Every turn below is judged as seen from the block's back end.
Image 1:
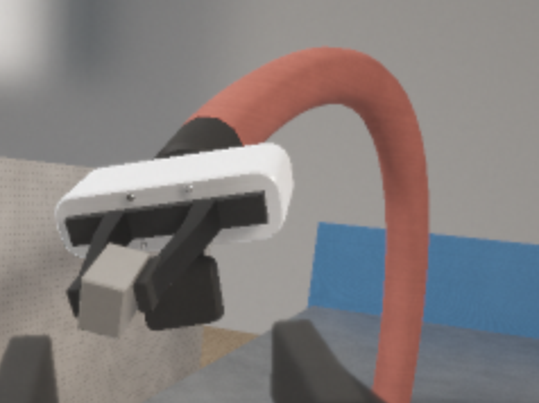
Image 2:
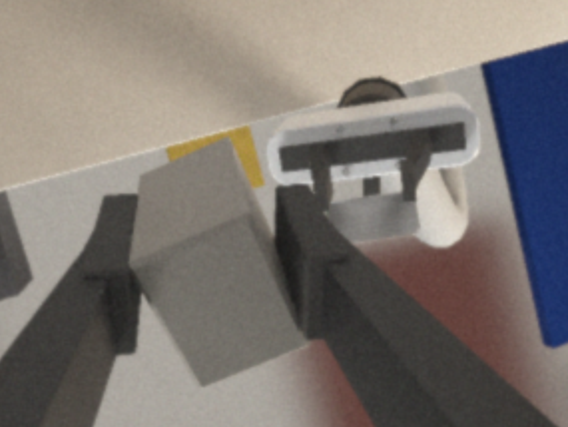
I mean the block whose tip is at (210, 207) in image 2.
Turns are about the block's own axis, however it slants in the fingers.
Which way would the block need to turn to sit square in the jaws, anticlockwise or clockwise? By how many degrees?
clockwise, 22°

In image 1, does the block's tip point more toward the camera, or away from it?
toward

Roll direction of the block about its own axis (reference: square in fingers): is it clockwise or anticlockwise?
anticlockwise
